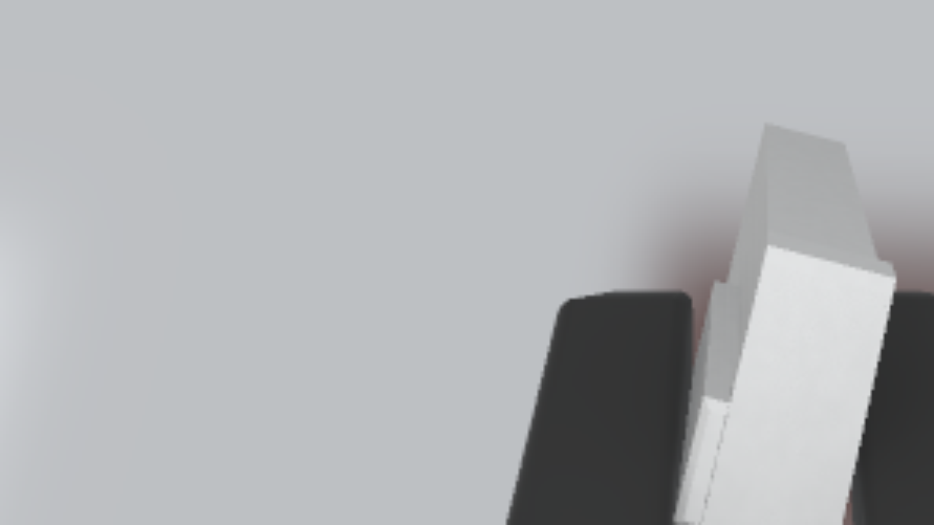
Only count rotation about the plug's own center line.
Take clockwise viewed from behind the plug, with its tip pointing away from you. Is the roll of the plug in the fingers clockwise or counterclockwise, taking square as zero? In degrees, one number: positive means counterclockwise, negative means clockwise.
-14
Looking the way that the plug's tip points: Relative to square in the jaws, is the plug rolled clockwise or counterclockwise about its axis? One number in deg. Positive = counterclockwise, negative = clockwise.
-14
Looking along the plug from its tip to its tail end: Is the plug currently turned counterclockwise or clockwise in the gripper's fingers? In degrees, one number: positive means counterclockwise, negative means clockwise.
+14
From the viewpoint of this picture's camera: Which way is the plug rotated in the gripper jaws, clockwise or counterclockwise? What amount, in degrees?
14° clockwise
